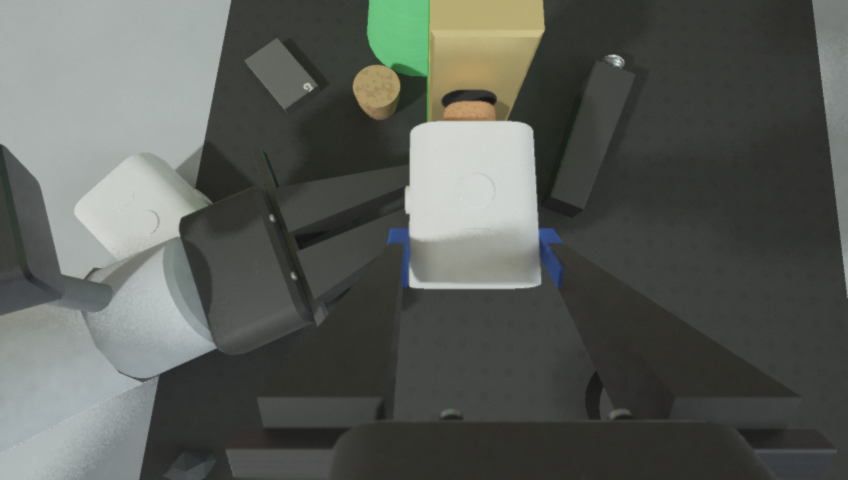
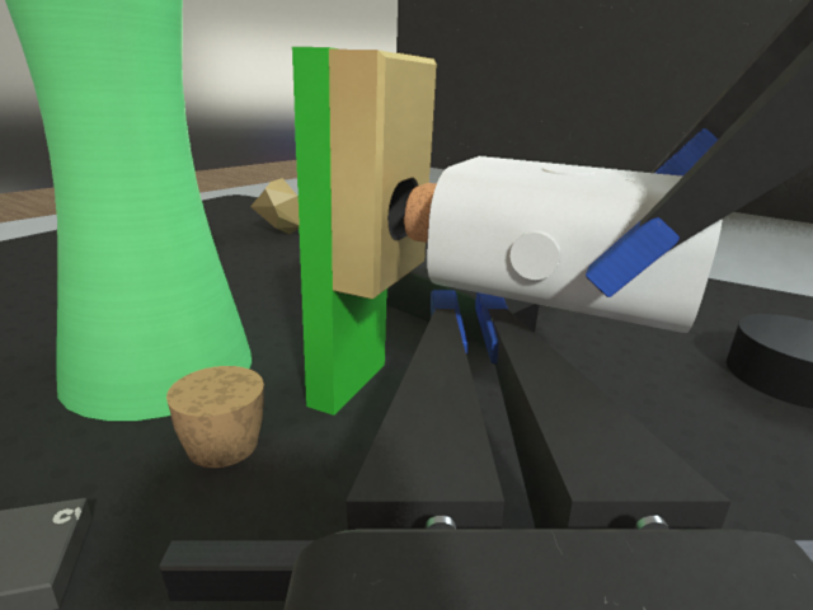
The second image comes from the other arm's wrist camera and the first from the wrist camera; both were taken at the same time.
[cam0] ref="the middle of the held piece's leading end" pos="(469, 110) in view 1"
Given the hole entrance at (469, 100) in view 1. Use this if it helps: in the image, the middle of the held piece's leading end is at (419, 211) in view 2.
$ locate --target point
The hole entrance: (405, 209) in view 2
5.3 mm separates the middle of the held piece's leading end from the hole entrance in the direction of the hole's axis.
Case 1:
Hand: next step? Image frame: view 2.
It's lined up and straight, so push it straight in.
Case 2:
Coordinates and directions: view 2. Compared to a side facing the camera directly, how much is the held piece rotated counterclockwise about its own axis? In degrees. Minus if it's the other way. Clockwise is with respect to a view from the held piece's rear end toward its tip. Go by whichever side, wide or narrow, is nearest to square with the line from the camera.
+14
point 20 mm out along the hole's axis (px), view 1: (469, 138)
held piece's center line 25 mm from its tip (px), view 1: (470, 158)
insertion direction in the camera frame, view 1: [0.00, -0.98, 0.19]
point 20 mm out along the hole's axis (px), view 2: (459, 216)
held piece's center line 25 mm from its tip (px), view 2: (488, 221)
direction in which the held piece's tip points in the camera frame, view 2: [-0.91, -0.20, 0.36]
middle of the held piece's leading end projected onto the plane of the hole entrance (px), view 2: (405, 209)
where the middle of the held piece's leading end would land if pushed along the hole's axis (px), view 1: (469, 100)
